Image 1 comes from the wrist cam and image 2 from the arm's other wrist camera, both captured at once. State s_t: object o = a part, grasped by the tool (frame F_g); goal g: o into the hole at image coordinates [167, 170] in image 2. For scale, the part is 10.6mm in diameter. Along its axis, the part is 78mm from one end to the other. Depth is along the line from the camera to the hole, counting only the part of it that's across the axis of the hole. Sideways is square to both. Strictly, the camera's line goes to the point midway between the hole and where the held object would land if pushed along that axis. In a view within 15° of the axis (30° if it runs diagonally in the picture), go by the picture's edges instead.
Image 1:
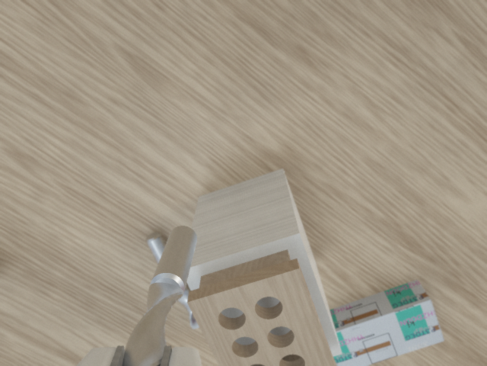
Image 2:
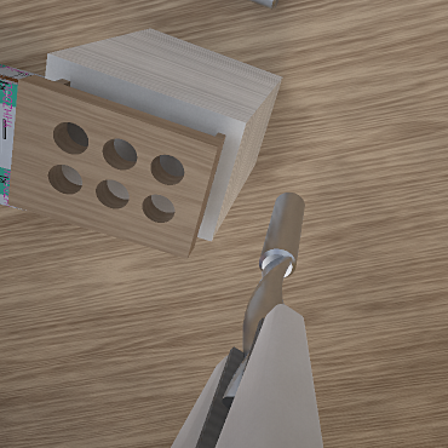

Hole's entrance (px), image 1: (231, 318)
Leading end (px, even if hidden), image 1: (183, 237)
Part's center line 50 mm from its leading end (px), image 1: (156, 321)
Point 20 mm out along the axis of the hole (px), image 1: (230, 355)
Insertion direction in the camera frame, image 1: [0.00, -0.38, 0.93]
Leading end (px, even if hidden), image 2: (290, 203)
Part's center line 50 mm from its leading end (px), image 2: (269, 303)
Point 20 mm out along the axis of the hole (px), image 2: (140, 196)
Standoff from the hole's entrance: 1.4 mm
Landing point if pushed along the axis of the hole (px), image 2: (290, 202)
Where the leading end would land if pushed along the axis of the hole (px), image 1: (184, 235)
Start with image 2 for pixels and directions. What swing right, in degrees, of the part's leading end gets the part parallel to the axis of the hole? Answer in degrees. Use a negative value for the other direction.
3
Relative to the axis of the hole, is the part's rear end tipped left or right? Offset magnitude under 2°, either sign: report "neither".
Right
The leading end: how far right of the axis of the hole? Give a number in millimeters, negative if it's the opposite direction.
41.9
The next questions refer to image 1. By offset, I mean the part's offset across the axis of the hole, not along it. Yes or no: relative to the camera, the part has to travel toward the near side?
No
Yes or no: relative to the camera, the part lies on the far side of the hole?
No
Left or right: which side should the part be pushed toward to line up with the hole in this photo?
right
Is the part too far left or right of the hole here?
left
